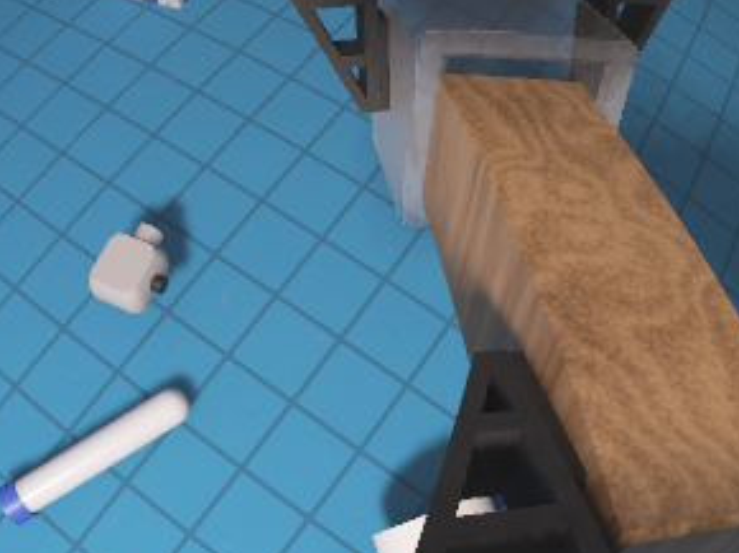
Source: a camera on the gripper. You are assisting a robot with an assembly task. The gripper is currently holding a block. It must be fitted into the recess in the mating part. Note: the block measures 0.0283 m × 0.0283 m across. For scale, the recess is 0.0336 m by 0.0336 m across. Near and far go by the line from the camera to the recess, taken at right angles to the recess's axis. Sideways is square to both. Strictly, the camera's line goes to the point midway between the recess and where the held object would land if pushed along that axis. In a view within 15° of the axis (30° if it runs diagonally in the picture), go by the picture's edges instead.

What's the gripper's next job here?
Shift the block 3.8 mm right and 4.3 mm away from the camera. Then guide it straight in.
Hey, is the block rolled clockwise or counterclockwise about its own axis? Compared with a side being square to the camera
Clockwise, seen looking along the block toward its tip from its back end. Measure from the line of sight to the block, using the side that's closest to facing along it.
Clockwise
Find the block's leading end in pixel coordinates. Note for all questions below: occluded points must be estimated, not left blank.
(497, 138)
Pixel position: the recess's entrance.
(518, 137)
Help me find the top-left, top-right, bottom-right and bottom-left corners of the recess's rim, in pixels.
(449, 60), (608, 68), (571, 202), (430, 204)
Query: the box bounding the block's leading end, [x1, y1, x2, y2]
[424, 76, 573, 194]
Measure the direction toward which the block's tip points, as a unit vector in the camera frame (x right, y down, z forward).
[-0.02, -0.75, 0.66]
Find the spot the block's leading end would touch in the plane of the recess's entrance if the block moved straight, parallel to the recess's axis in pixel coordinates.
(493, 132)
